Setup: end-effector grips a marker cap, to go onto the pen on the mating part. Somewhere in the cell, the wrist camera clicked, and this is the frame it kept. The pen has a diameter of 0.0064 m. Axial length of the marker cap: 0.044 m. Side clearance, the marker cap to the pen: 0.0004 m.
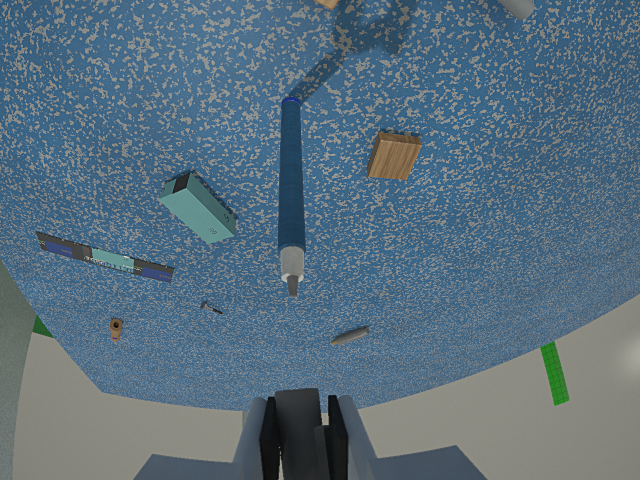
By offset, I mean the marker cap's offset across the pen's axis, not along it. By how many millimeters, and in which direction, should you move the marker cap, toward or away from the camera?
2.0 mm toward the camera
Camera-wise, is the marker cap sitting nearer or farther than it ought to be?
farther
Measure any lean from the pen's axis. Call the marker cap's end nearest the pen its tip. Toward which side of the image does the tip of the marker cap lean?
Left
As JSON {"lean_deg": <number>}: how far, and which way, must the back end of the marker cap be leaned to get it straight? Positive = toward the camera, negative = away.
{"lean_deg": 7}
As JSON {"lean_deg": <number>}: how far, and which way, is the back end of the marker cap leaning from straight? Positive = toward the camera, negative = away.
{"lean_deg": -7}
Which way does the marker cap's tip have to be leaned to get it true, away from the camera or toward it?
Away
